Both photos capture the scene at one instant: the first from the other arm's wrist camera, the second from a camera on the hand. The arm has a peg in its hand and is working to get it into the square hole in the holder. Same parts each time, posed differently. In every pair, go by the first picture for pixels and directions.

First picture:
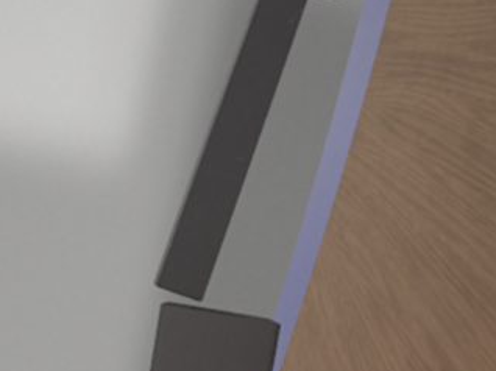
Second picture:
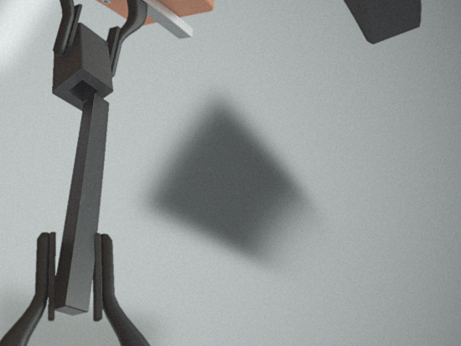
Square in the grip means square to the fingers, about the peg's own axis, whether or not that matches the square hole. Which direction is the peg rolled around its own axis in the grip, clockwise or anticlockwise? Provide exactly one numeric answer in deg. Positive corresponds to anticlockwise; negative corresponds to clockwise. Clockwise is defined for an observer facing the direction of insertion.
-30

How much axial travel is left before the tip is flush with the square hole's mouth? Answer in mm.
1.7 mm

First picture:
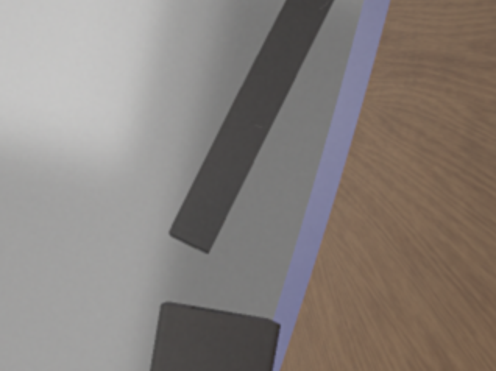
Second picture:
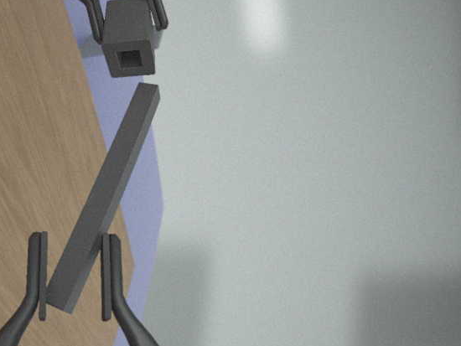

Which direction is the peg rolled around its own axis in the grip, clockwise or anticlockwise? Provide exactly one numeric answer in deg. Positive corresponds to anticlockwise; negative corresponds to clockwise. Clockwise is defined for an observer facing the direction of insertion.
24

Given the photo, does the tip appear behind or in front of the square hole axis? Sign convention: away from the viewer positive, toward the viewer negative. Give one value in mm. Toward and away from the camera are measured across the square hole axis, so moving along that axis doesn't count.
6.8

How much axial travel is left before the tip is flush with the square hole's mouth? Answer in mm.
9.9 mm

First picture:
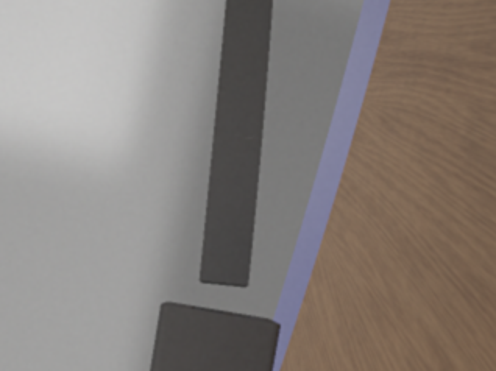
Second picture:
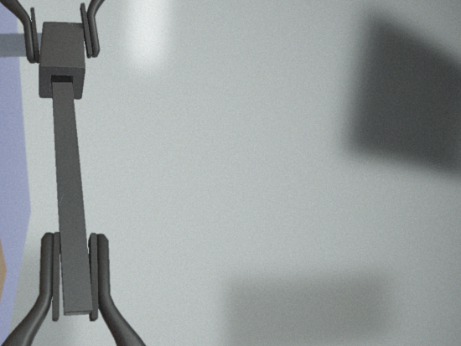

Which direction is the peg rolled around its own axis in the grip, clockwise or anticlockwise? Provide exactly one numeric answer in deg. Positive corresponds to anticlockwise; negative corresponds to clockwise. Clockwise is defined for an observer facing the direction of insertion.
0

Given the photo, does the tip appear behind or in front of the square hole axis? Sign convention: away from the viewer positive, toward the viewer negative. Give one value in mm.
-1.3

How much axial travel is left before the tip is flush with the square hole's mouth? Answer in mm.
4.2 mm

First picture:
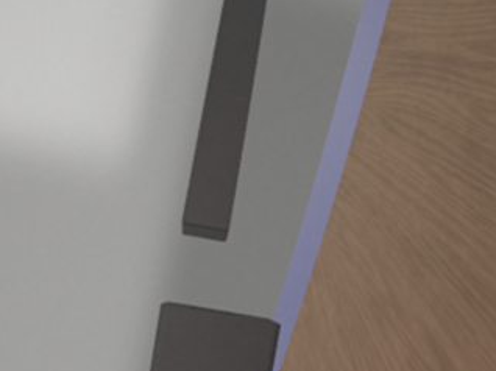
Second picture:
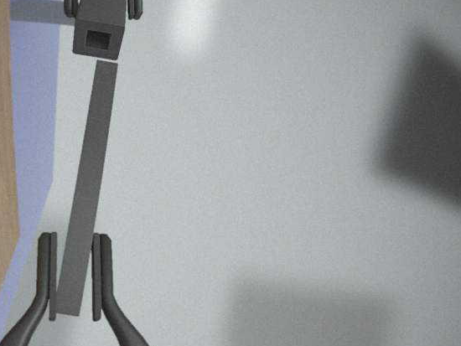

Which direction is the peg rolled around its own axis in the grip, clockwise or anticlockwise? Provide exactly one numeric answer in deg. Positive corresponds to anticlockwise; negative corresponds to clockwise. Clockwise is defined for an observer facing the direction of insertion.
2

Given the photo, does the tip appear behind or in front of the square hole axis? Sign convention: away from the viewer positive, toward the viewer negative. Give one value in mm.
1.1

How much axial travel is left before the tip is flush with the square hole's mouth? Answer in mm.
11.8 mm
